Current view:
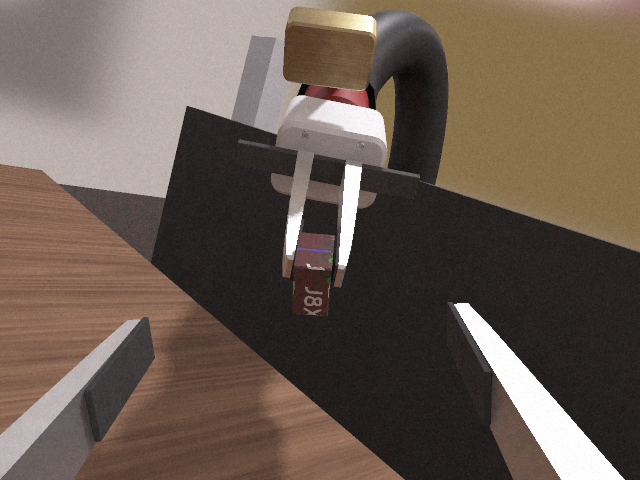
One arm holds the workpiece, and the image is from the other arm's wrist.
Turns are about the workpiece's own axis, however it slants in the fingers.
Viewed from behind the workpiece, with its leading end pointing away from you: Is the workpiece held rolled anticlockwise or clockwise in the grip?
Clockwise
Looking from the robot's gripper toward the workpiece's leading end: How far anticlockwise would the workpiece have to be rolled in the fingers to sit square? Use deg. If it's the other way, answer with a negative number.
7
